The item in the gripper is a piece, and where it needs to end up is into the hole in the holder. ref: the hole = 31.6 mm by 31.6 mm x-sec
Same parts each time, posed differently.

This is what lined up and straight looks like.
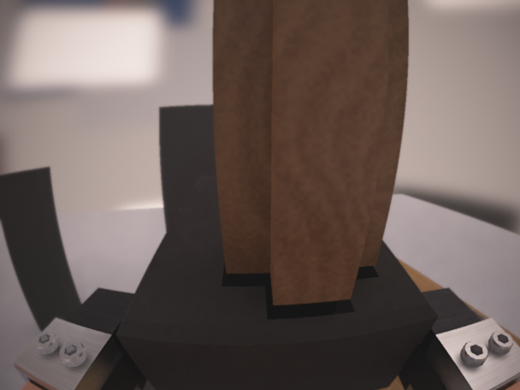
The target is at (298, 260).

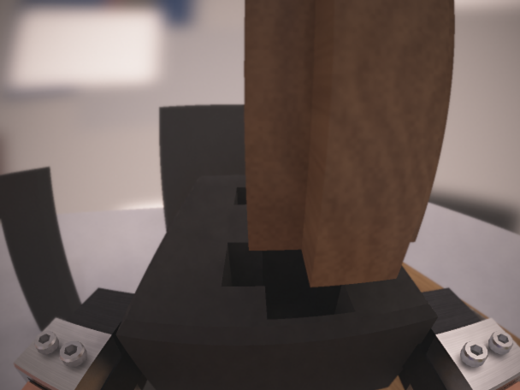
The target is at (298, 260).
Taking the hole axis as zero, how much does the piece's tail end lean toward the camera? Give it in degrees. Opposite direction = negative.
2.8
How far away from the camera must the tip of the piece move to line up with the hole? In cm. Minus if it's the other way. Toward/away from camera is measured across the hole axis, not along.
0.3
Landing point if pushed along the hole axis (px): (324, 270)

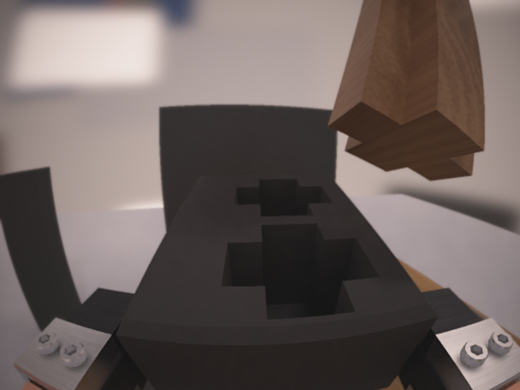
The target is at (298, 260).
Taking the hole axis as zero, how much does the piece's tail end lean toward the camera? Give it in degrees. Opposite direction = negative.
-33.8
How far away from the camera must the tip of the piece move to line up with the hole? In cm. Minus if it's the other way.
-0.8
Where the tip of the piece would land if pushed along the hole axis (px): (382, 254)

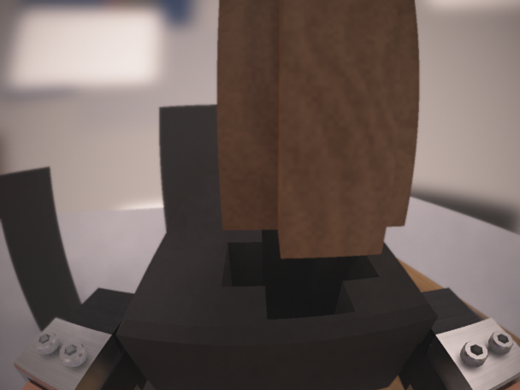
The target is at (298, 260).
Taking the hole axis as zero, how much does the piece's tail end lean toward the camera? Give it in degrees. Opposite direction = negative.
-5.6
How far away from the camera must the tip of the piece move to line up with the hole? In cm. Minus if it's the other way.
0.4
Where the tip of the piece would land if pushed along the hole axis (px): (307, 272)

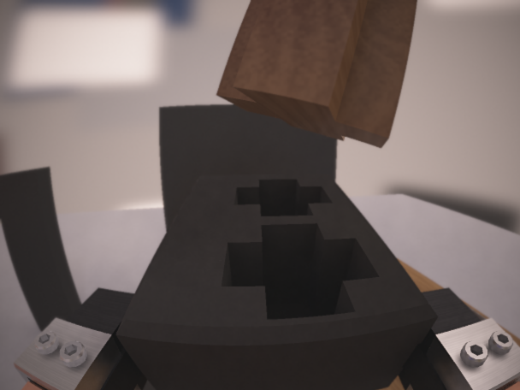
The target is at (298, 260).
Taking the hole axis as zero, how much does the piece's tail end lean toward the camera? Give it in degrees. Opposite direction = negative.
-14.4
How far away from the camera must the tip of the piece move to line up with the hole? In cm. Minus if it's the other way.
-0.2
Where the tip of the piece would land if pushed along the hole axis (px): (296, 254)

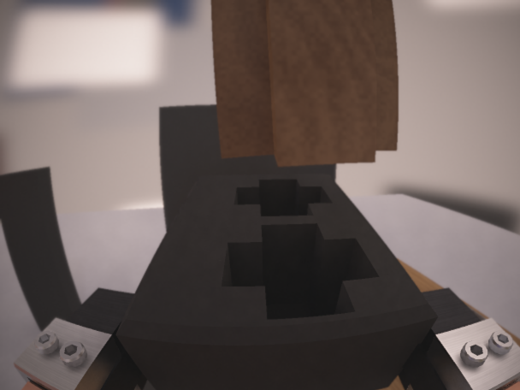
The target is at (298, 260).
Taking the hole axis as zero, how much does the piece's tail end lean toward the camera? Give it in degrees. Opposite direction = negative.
-2.1
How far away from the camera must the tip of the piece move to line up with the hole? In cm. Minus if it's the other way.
-0.2
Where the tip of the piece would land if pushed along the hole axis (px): (300, 254)

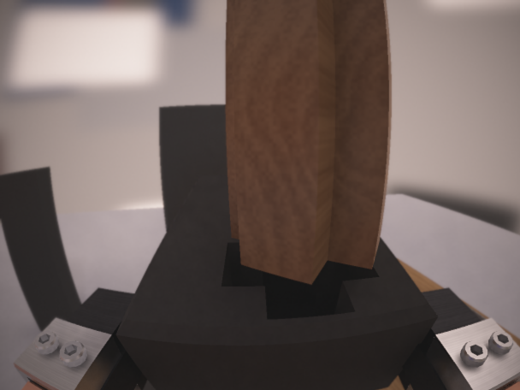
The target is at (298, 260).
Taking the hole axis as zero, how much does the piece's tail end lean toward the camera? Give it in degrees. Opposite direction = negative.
-7.1
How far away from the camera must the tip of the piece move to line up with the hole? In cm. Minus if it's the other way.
-0.2
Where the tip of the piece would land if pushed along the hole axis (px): (305, 256)

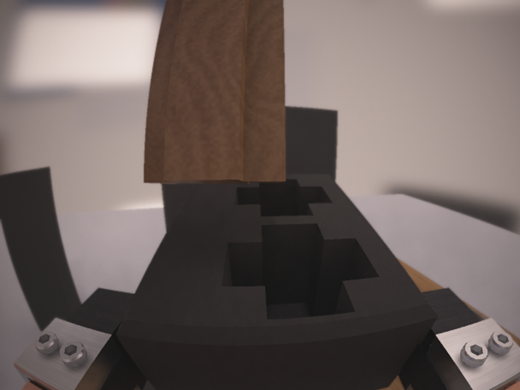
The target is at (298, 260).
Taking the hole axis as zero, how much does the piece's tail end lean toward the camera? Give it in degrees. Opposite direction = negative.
-21.3
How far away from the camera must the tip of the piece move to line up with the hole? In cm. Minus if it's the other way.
-1.0
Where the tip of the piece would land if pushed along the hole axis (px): (221, 237)
